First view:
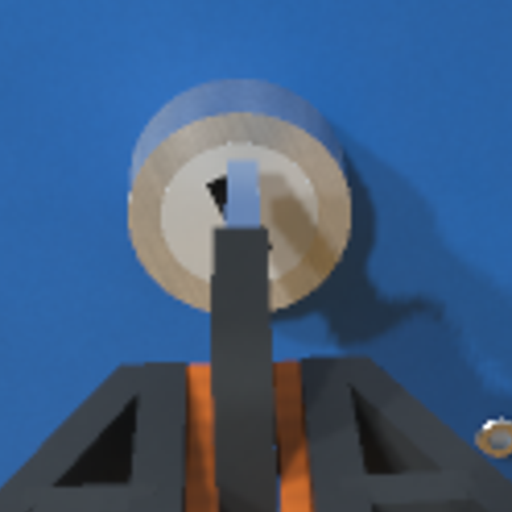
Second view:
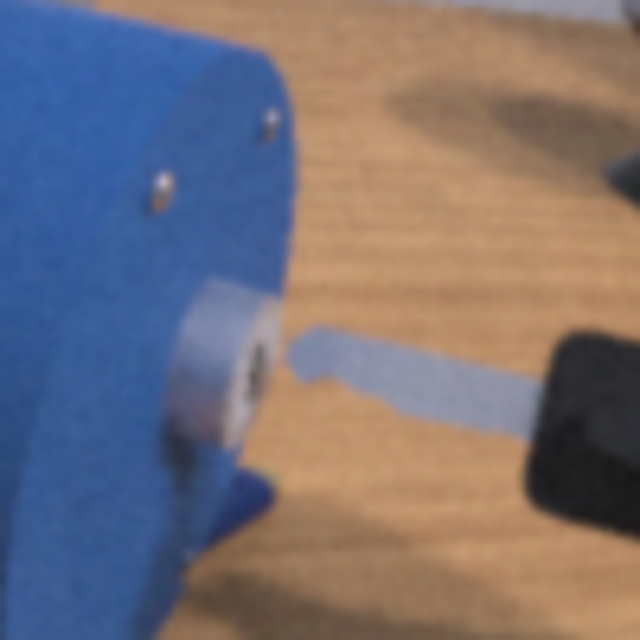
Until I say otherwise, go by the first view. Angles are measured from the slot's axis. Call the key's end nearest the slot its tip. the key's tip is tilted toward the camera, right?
no
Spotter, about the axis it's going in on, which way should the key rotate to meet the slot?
Counterclockwise
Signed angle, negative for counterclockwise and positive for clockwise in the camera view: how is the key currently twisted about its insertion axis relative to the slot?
22°
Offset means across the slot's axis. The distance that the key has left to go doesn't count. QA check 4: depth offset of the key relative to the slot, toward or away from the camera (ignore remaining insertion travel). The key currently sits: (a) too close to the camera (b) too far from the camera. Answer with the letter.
a
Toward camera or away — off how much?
4 mm toward the camera.
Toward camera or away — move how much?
4 mm away from the camera.
